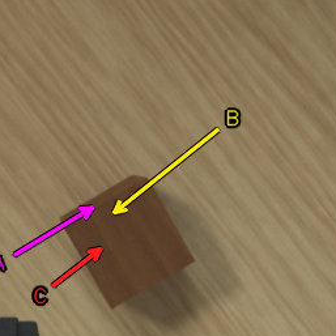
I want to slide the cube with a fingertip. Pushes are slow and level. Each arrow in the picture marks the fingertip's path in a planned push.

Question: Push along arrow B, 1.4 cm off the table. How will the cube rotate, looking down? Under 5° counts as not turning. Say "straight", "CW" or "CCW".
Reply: CCW
